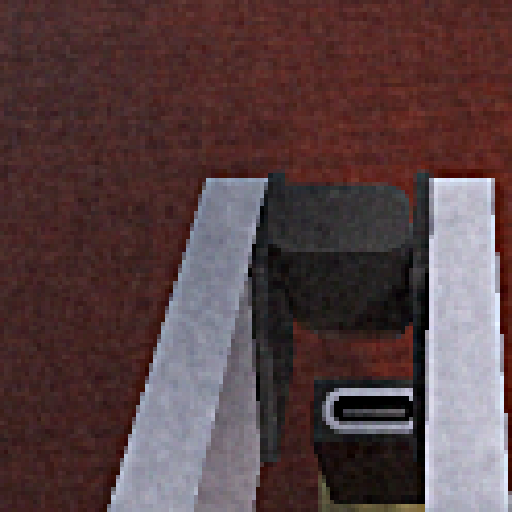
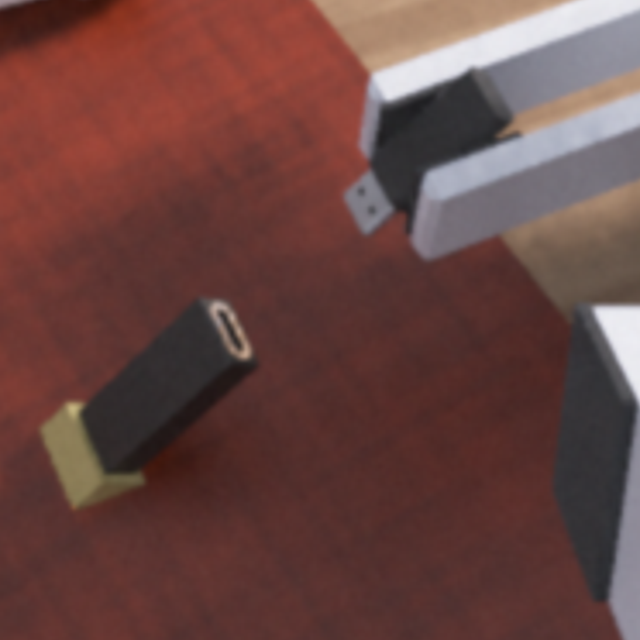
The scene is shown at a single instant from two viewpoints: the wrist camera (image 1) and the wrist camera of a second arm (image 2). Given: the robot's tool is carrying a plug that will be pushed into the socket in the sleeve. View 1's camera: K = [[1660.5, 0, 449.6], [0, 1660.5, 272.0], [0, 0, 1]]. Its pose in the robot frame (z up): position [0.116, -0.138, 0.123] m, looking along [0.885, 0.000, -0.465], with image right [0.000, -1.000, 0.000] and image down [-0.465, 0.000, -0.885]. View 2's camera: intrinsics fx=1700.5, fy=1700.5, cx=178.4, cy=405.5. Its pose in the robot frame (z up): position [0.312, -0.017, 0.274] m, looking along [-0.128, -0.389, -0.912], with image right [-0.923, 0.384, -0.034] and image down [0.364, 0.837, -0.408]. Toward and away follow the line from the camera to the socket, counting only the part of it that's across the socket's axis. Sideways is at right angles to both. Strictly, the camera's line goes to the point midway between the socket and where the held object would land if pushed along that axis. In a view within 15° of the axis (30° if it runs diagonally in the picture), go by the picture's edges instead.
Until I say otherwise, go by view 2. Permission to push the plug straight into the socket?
Yes. It's lined up and straight, so slide it straight in.
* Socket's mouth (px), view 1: (373, 409)
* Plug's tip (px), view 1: (359, 327)
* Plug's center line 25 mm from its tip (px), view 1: (342, 233)
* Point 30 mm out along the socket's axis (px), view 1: (359, 328)
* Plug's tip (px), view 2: (356, 215)
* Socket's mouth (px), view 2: (230, 330)
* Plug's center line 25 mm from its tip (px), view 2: (475, 109)
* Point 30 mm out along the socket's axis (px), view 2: (355, 217)
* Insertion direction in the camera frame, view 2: [-0.61, 0.55, 0.57]
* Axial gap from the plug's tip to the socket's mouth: 30.3 mm
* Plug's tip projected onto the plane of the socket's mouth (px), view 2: (230, 330)
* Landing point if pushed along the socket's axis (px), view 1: (374, 409)
